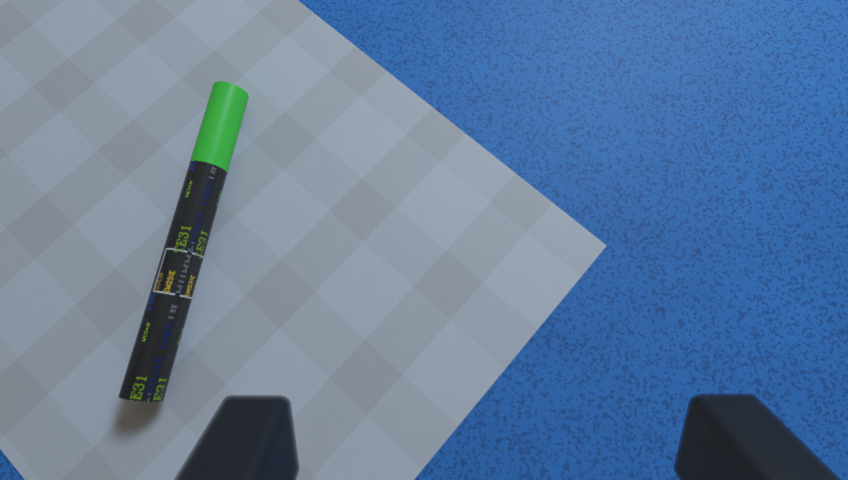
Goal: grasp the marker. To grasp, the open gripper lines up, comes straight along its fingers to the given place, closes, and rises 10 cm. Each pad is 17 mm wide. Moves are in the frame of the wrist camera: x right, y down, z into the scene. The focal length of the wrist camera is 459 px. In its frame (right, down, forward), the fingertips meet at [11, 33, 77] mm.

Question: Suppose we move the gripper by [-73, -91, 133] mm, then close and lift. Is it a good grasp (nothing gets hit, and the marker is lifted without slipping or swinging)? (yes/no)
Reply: no

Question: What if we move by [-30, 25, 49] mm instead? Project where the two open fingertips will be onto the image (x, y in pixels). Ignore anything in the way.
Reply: [236, 450] and [472, 450]

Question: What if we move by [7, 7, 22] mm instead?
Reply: [356, 423] and [656, 422]
